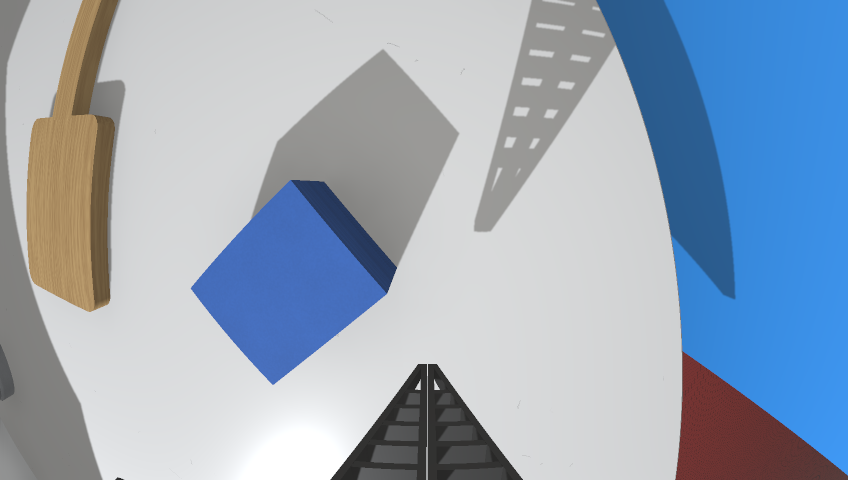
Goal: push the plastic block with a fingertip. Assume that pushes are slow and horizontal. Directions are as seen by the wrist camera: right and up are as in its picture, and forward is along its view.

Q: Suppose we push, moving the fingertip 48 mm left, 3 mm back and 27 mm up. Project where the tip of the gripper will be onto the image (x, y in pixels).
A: [289, 293]

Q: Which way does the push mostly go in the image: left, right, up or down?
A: left

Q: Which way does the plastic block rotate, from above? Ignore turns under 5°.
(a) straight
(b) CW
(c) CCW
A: a
